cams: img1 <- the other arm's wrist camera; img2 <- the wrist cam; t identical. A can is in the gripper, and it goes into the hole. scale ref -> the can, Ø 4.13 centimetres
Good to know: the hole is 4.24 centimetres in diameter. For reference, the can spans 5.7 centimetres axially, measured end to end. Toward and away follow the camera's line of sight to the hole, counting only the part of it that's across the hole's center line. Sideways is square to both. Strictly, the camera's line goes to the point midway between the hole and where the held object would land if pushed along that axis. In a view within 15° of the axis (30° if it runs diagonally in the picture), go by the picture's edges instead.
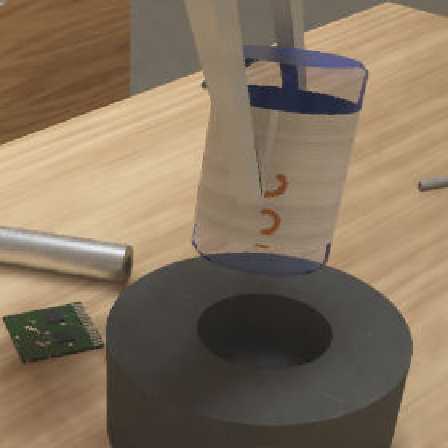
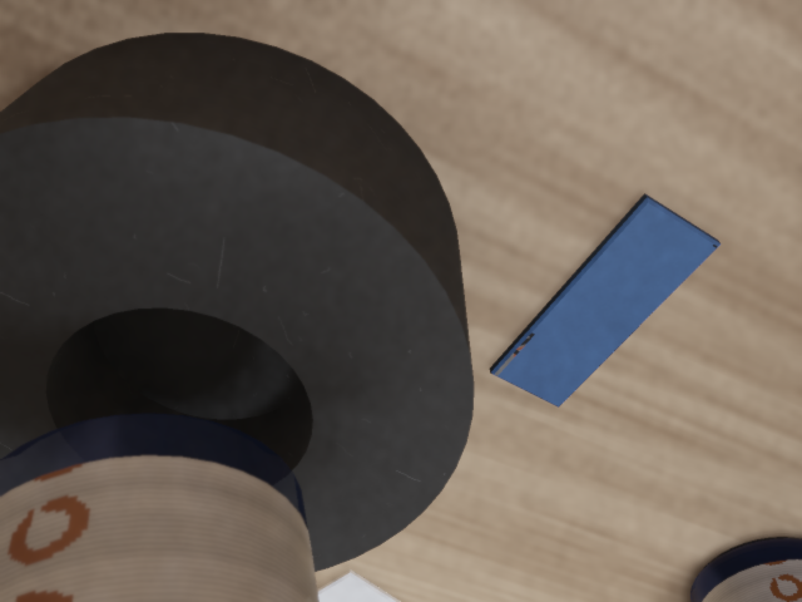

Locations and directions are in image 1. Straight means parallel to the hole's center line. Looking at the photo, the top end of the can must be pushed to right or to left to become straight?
left

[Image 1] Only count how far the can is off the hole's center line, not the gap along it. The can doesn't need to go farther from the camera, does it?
No, it doesn't.

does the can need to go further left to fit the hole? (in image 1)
no

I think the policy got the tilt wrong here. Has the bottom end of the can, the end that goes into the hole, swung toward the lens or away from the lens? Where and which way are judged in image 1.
toward
